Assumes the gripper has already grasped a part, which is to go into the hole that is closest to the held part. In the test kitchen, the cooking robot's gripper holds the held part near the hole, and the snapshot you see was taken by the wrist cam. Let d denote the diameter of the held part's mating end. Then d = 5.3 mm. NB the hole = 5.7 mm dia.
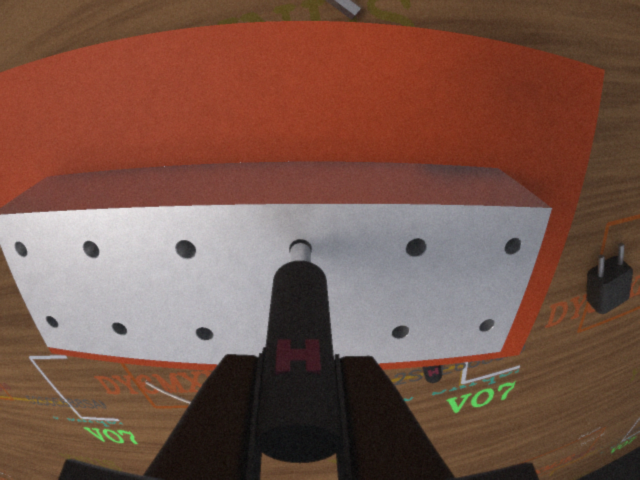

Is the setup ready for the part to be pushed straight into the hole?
Yes. It's lined up and straight, so guide it straight in.
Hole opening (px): [300, 249]
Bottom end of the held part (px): [300, 251]
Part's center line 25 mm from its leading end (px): [299, 314]
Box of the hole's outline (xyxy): [289, 239, 311, 258]
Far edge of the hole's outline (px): [300, 258]
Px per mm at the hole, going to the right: 3.8
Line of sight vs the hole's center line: 30°
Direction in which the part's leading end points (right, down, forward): [-0.04, -0.48, 0.87]
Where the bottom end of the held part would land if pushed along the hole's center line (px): [300, 249]
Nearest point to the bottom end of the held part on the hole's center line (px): [300, 251]
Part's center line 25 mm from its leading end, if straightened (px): [299, 314]
